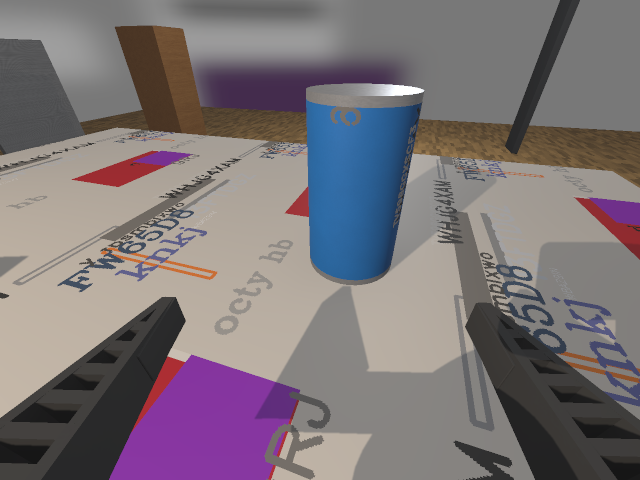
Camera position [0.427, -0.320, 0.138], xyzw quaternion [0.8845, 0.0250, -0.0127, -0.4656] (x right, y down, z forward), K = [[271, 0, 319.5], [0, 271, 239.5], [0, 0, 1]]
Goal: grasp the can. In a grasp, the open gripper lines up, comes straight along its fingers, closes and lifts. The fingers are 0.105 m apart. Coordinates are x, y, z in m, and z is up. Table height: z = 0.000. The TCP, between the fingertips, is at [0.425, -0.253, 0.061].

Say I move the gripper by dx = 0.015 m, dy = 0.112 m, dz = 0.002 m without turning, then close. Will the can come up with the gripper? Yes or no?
Yes

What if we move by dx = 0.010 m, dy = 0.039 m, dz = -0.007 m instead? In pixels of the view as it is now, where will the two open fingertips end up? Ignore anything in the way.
[241, 258] and [454, 262]
